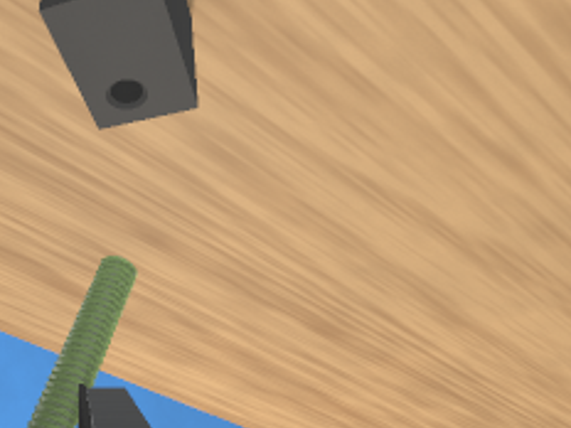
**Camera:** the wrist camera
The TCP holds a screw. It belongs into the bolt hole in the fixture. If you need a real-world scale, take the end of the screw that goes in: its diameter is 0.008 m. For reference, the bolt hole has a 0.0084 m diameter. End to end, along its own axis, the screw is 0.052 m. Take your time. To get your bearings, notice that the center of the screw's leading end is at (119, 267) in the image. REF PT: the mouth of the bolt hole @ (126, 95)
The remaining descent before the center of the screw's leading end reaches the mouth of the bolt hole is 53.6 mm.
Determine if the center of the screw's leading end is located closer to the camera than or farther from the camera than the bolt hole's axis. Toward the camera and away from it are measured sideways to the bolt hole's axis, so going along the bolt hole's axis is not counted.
closer
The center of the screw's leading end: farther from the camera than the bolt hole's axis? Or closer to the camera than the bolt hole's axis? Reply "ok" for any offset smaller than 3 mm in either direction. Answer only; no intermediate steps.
closer
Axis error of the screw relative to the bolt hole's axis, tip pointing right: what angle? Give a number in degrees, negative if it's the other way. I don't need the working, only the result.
17
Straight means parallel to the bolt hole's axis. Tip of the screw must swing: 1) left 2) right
1
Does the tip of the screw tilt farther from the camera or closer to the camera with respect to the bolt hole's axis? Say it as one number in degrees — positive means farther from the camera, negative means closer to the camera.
8
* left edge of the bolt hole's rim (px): (110, 95)
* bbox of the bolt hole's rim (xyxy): [110, 83, 143, 106]
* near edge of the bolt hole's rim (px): (126, 83)
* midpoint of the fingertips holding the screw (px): (33, 417)
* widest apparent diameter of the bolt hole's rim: 33 px
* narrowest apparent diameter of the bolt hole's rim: 23 px
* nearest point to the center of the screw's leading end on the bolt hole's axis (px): (124, 277)
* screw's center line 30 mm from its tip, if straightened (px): (116, 415)
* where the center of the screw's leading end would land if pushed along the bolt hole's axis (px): (122, 83)
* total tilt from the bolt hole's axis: 19 deg
